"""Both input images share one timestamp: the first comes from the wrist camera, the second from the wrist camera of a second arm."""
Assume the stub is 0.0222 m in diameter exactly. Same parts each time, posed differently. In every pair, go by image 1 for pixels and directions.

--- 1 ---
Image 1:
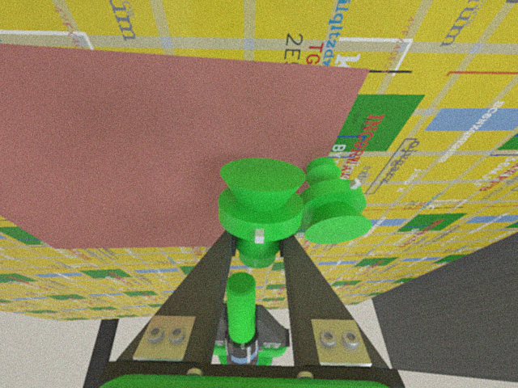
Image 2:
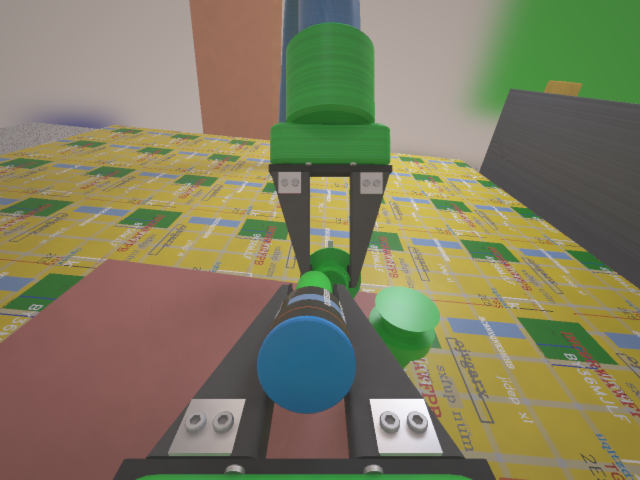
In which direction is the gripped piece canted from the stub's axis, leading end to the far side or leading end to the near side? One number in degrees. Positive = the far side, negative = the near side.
-2
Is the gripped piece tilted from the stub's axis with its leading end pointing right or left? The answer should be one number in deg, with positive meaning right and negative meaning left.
-2
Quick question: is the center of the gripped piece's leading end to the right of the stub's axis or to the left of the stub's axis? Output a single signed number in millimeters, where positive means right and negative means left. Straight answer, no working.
11.7
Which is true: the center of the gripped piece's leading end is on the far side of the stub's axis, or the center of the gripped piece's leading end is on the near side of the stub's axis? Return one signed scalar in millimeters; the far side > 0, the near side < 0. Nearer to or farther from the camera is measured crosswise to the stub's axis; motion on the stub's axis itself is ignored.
3.8
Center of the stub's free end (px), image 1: (240, 282)
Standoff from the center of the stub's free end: 22.9 mm

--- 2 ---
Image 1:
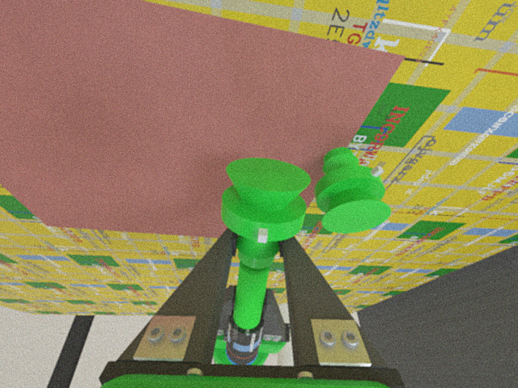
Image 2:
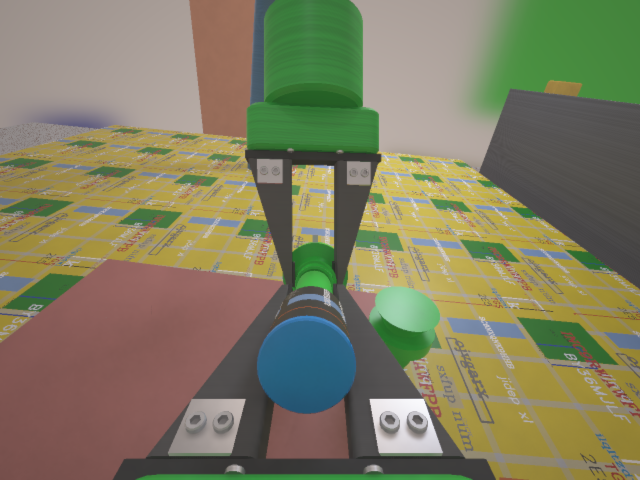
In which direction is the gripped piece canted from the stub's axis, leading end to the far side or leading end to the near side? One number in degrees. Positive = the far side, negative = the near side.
0
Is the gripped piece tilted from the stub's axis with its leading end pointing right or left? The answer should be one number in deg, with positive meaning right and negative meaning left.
0
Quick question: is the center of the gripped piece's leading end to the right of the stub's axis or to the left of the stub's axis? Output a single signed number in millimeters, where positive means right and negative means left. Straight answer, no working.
0.0
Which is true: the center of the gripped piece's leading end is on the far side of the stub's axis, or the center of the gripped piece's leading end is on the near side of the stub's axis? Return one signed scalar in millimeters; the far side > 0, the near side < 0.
0.1
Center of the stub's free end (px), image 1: (255, 261)
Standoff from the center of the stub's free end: 6.0 mm

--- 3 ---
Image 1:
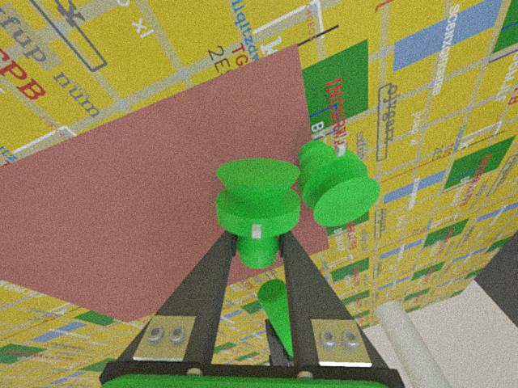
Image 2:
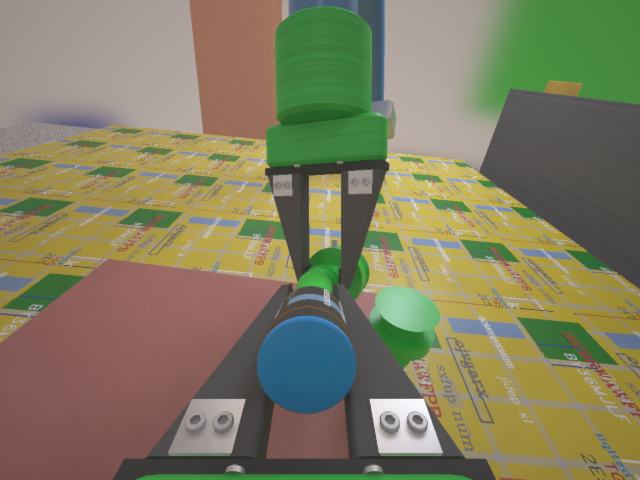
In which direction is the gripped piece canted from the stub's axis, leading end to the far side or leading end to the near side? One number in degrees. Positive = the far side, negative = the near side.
10
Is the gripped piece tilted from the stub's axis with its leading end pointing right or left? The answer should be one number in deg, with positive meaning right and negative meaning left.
-21
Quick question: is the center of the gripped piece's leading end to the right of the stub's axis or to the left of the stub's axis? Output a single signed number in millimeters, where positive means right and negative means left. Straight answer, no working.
3.1
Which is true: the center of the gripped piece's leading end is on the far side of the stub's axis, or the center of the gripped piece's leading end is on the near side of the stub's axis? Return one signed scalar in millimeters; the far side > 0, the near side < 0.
5.8
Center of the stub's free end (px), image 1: (270, 289)
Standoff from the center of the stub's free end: 25.5 mm
